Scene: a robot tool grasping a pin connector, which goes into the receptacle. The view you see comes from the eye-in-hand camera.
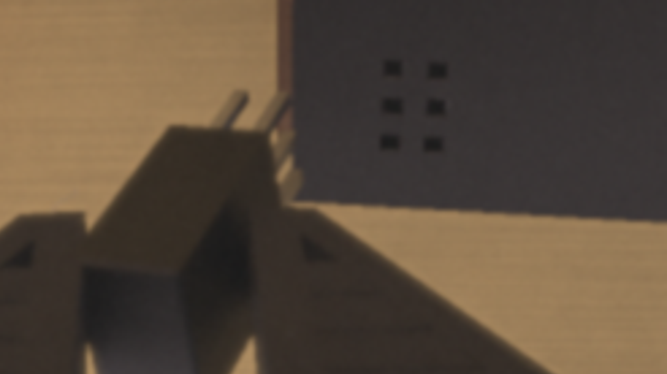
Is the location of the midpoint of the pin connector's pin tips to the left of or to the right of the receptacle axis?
Left

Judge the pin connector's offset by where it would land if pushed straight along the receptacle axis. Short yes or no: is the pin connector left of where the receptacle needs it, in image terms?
Yes

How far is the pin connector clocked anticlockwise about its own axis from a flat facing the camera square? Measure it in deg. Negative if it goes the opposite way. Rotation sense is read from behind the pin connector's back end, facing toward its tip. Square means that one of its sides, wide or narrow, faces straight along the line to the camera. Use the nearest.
36

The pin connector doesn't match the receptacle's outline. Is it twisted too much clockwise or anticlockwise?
anticlockwise

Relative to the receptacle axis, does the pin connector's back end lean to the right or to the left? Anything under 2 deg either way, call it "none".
Left

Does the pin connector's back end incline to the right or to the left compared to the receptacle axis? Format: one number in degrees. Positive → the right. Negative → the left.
-16

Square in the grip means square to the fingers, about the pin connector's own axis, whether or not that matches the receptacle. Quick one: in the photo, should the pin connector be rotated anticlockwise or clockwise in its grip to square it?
It should be rotated clockwise in its grip.

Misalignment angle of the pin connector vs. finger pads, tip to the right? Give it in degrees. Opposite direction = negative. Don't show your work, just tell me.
24

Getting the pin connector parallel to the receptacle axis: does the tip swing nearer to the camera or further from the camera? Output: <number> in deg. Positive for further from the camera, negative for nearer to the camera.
0

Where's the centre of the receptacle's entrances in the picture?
[414, 108]

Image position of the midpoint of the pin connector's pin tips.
[269, 135]

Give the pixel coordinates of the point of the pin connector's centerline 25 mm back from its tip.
[141, 331]

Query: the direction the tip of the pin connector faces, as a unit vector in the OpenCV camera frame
[0.41, -0.38, 0.83]

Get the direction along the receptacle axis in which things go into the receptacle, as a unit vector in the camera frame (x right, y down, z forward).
[0.15, -0.40, 0.90]

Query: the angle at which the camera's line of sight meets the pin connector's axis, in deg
38 deg

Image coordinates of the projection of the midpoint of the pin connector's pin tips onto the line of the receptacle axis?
[415, 145]

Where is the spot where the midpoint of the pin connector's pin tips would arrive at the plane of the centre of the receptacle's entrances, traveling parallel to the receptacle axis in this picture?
[273, 98]
